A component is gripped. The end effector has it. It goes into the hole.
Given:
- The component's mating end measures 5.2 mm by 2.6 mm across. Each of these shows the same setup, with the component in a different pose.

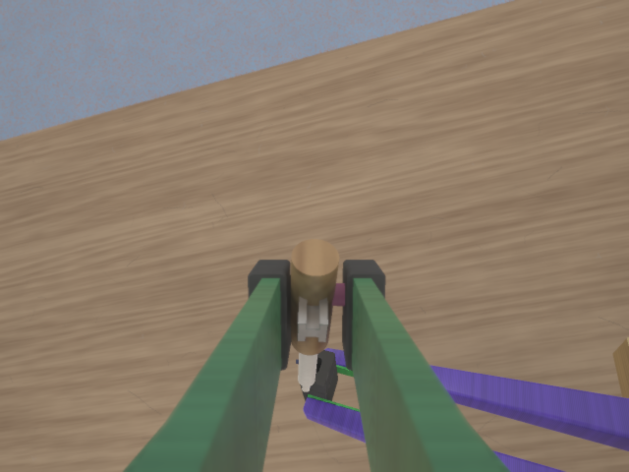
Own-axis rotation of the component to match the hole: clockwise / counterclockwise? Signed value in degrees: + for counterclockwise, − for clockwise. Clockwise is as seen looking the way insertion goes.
-18

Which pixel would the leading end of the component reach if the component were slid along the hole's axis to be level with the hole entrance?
[308, 394]

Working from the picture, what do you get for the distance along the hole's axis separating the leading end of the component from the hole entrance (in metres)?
0.0084 m

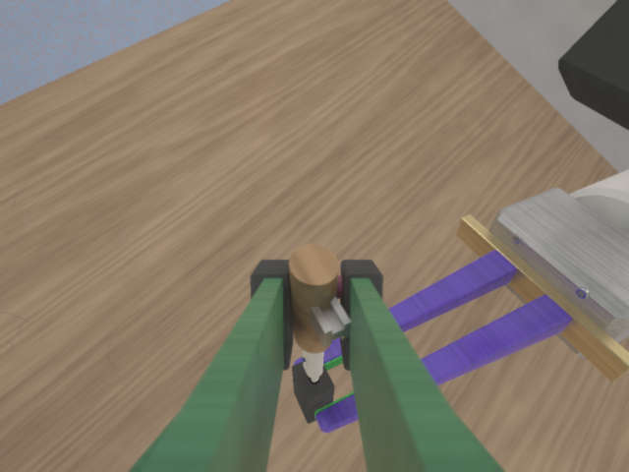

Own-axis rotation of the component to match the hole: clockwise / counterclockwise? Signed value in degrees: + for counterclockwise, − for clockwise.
0

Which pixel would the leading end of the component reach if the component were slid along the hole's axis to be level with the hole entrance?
[312, 376]

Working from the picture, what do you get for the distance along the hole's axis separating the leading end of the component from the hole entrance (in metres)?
0.0011 m

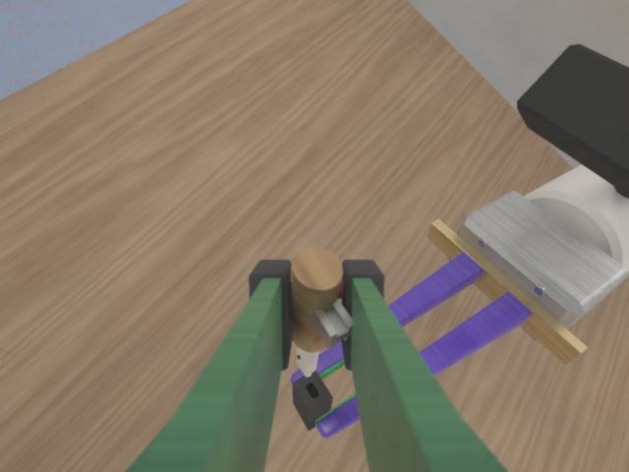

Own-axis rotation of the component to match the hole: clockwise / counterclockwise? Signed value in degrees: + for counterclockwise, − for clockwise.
2

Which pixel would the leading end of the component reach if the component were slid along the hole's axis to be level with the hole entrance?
[305, 387]

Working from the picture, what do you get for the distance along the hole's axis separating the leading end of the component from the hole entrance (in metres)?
0.0167 m

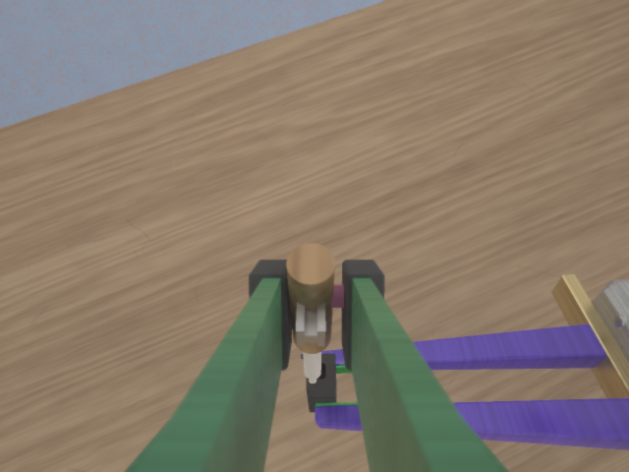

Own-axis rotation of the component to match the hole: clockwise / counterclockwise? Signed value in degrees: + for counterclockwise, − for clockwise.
0

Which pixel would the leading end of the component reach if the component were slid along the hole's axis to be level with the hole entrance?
[313, 381]

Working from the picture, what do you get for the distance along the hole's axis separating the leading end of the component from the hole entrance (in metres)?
0.0047 m

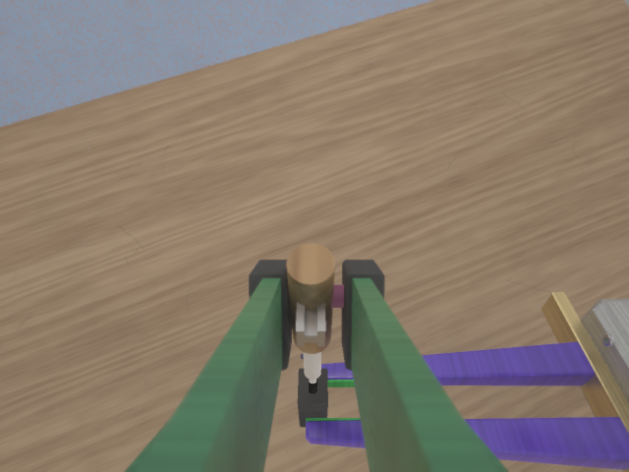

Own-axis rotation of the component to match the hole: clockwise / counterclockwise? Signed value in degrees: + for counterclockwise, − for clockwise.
0

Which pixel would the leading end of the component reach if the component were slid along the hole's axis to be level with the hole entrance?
[312, 385]

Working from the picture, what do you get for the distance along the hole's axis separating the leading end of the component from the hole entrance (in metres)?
0.0075 m

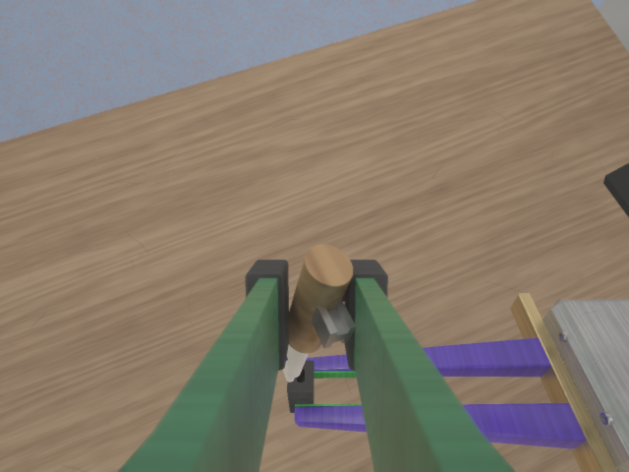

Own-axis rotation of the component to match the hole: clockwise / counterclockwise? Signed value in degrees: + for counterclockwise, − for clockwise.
-24

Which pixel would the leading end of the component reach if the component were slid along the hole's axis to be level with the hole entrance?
[291, 402]

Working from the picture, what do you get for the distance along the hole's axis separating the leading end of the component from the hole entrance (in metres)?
0.0240 m

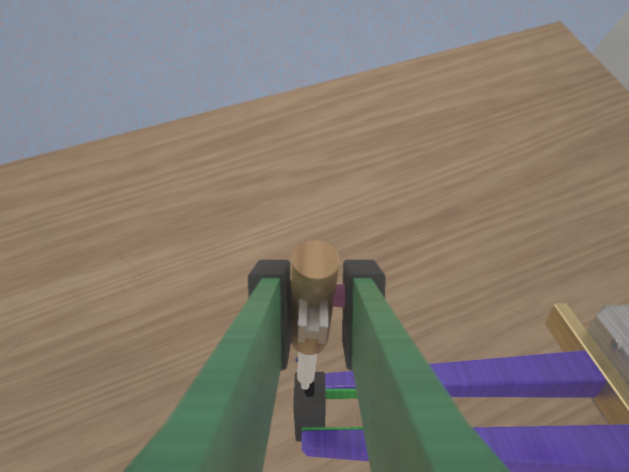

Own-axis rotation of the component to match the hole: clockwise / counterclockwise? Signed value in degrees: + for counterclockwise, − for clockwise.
0

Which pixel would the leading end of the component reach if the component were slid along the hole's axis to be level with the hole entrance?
[305, 385]

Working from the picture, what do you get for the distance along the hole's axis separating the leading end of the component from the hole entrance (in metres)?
0.0020 m

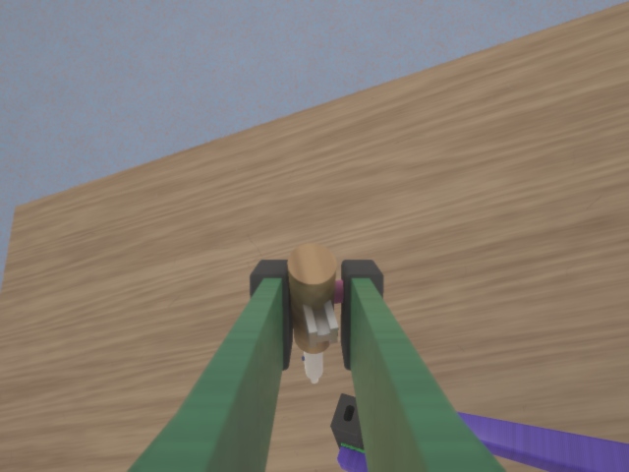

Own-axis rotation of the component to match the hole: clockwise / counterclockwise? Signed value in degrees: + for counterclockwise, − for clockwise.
-33

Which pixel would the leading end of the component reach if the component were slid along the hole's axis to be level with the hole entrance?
[324, 405]

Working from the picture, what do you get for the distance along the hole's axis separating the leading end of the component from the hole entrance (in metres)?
0.0222 m
